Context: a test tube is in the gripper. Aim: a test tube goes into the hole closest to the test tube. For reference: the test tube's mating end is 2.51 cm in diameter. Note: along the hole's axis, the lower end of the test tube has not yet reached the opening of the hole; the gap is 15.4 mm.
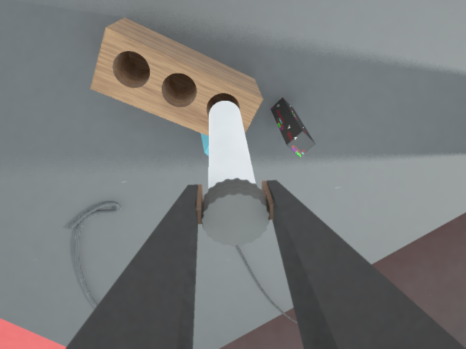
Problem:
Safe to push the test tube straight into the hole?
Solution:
Yes. It's lined up and straight, so guide it straight in.
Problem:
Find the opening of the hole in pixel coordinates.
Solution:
[223, 109]
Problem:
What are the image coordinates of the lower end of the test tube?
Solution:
[224, 115]
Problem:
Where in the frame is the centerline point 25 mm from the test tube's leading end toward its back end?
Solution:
[226, 128]
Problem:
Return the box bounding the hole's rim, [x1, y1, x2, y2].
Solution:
[206, 93, 239, 125]
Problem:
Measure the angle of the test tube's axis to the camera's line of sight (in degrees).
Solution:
21.9°
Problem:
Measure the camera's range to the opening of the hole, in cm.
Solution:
27.6 cm
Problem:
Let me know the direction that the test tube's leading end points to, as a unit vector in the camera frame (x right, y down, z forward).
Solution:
[-0.06, -0.53, 0.84]
